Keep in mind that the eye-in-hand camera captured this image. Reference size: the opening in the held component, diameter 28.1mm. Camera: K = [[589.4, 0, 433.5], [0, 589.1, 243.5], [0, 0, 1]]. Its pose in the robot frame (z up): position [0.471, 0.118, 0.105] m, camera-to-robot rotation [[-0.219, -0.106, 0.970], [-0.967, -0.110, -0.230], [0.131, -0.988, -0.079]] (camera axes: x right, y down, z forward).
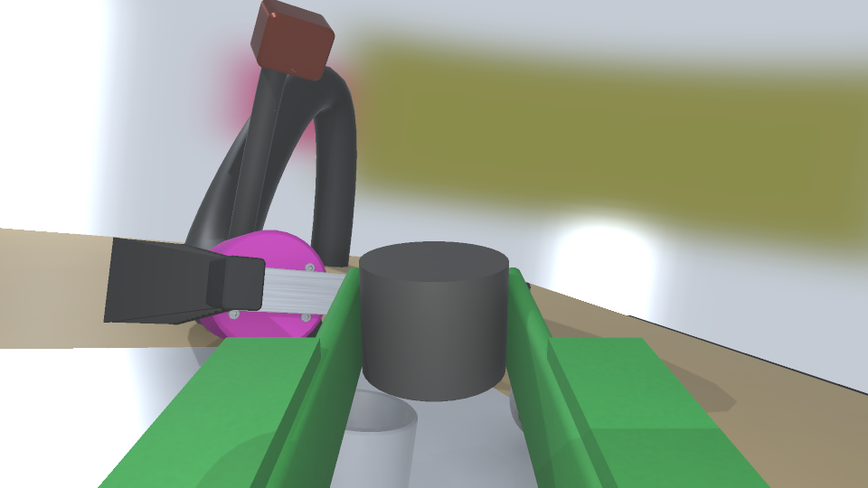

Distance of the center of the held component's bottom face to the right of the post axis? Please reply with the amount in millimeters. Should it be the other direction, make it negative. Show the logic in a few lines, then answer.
Leading end at (433, 366), post at (359, 408)
Gap along the axis ≈ 10.4 mm
Pushed straight on, it lands at (428, 410)
Its miss has a component of 68.6 px to the right
Scale that way ≈ 4.47 px/mm
Offset = 68.6 / 4.47 = 15.3 mm
Answer: +15.3
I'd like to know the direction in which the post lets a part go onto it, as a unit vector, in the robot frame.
[0.00, 0.00, -1.00]
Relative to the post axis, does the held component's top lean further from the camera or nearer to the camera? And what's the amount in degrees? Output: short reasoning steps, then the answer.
If it were straight, the held component would be seen about 74° from end-on
It's seen about 64° from end-on
Its top leans 74 - 64 = 10° nearer to the camera, so its leading end points further from the camera
Answer: 10° nearer
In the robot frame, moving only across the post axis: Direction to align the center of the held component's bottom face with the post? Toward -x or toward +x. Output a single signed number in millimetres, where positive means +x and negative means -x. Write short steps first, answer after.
Move to the right ≈ -15.3 mm, along [-0.20, -0.98, 0.00]
Move further from the camera ≈ -3.5 mm, along [0.98, -0.20, 0.00]
x: -15.3 × -0.2 + -3.5 × 0.98 = -0.4 mm
Answer: -0.4
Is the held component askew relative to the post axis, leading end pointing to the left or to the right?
Right
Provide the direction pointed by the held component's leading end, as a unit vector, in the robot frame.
[0.14, -0.16, -0.98]
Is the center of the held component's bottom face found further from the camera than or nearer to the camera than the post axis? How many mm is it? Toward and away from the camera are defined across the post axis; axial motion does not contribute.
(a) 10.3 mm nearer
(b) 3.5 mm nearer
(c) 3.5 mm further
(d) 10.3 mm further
c
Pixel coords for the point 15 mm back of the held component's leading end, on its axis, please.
(433, 303)
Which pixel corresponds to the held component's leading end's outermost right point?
(505, 366)
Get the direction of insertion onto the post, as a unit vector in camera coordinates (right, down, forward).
[-0.13, 0.99, 0.08]
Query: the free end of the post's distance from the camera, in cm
13.6 cm
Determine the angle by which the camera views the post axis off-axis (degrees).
69
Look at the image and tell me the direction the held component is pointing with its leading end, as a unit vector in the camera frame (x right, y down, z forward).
[0.00, 0.97, 0.25]
